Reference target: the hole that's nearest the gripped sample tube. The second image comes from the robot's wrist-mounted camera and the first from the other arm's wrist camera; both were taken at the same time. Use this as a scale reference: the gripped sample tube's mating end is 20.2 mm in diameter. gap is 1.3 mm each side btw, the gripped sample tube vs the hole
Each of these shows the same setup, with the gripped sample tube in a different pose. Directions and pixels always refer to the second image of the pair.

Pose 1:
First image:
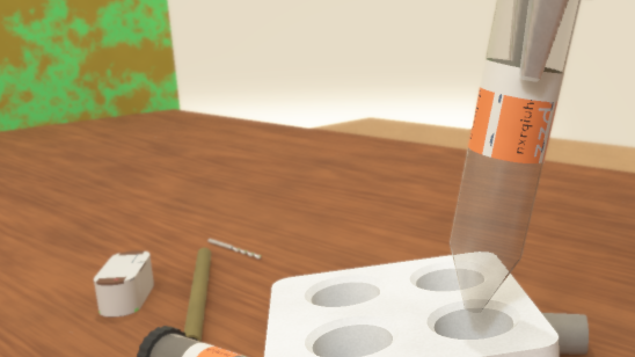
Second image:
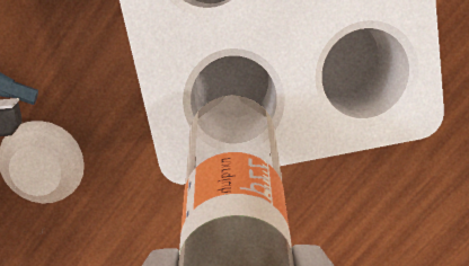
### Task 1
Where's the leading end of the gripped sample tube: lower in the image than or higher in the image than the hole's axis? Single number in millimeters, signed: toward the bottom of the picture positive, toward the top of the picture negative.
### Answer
0.1

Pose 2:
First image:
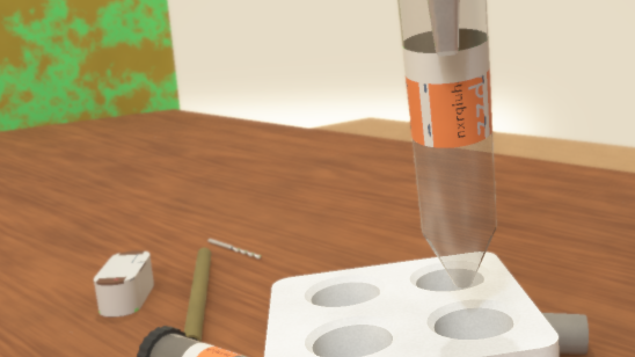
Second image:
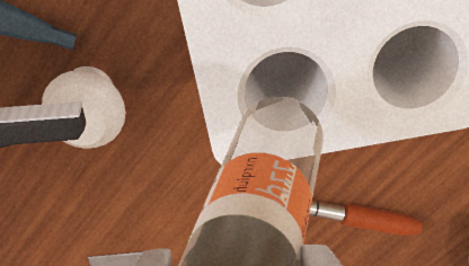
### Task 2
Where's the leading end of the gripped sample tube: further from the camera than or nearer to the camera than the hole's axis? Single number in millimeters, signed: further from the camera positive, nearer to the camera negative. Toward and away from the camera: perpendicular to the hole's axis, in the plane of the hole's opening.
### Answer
-2.0

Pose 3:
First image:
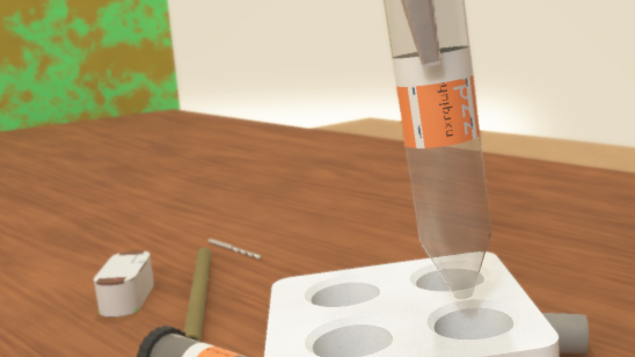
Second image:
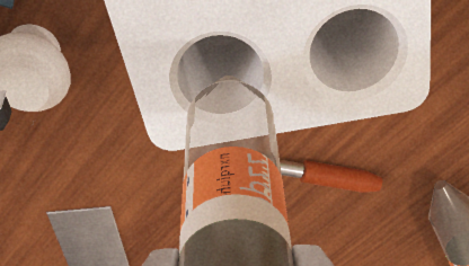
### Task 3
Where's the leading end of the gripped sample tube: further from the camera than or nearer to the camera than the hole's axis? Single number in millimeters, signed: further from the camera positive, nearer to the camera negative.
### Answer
-2.2
